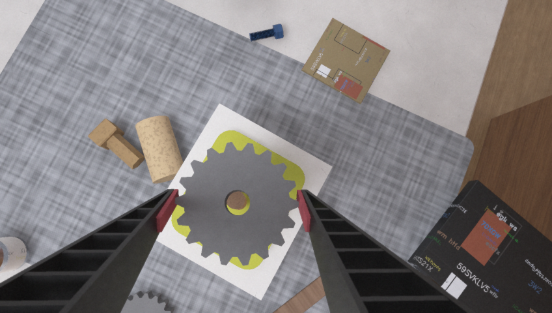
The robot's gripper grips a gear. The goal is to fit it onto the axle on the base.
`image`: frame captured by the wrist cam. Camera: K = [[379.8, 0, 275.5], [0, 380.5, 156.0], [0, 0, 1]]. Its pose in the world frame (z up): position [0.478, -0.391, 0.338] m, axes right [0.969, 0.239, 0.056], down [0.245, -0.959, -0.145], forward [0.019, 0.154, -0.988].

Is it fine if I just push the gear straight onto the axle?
No. Move the gear 2.8 mm left and 2.5 mm up in the image. Then guide it straight on.

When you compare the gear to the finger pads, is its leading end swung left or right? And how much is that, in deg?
0°

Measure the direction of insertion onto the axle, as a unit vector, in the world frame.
[0.00, 0.00, -1.00]

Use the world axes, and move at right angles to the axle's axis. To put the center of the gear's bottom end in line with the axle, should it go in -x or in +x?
-x

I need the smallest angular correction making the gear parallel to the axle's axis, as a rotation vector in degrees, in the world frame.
[0, 0, 0]

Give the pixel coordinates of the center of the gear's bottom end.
(238, 203)

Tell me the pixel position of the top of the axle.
(235, 199)

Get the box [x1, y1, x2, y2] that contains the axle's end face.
[225, 190, 244, 209]

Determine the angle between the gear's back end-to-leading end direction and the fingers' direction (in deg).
22°

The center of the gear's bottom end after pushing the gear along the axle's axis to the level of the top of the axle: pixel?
(240, 204)

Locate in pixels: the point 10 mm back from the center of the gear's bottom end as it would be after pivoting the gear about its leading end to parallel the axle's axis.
(237, 202)

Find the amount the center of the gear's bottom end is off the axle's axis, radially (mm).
3.7 mm
